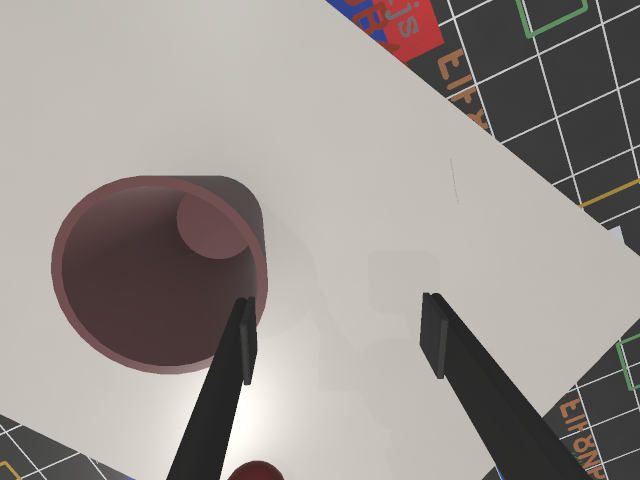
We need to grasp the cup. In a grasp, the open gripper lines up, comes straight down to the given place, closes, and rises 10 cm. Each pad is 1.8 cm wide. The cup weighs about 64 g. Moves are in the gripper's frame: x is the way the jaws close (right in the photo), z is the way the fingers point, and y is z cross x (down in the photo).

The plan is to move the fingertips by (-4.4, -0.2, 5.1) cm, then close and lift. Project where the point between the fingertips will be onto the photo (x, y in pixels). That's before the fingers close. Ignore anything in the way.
(226, 263)

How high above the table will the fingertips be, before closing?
6.5 cm

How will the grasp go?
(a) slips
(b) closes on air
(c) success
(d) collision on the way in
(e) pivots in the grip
c

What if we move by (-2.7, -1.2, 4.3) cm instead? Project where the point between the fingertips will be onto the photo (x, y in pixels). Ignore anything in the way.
(262, 247)

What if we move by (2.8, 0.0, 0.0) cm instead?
(429, 318)
